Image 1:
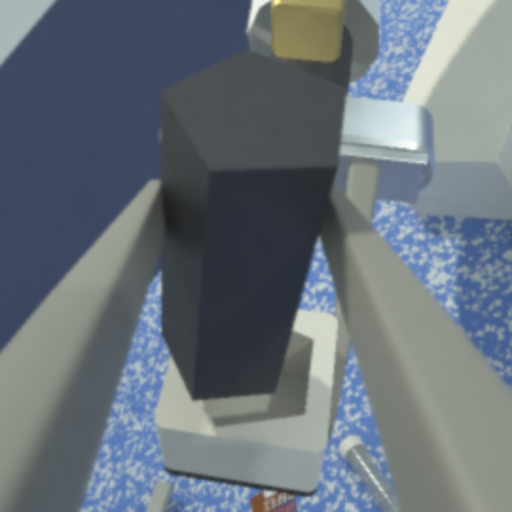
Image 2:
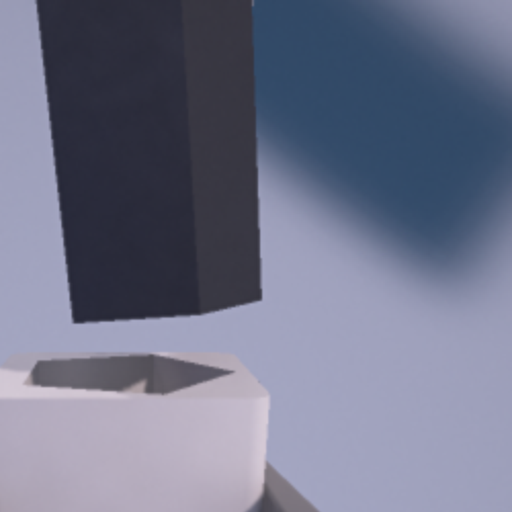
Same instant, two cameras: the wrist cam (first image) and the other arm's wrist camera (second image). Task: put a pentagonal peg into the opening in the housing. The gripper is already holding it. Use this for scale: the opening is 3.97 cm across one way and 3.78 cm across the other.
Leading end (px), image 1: (226, 346)
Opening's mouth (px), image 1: (251, 366)
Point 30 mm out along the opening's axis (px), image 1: (252, 303)
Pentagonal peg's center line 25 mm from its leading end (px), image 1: (234, 294)
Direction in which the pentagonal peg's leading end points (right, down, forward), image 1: [-0.10, 0.65, 0.76]
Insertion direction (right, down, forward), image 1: [-0.01, 0.68, 0.73]
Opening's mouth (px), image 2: (122, 371)
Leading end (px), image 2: (159, 310)
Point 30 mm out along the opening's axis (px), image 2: (122, 195)
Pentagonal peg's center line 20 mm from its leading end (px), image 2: (150, 191)
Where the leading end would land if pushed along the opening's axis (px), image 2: (158, 370)
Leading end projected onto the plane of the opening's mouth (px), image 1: (227, 367)
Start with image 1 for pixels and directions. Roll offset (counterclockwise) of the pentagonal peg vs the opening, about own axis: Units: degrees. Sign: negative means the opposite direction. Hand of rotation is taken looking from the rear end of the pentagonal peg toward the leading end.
0
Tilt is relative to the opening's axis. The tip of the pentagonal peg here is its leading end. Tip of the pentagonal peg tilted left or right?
Left
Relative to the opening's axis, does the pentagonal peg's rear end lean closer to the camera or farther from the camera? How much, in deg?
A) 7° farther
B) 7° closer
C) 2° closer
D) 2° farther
C
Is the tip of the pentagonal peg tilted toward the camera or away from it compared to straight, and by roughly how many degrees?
Away from the camera, 2°
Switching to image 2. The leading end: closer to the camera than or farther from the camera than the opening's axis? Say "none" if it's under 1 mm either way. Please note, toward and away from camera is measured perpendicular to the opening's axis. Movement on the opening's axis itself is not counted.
Farther
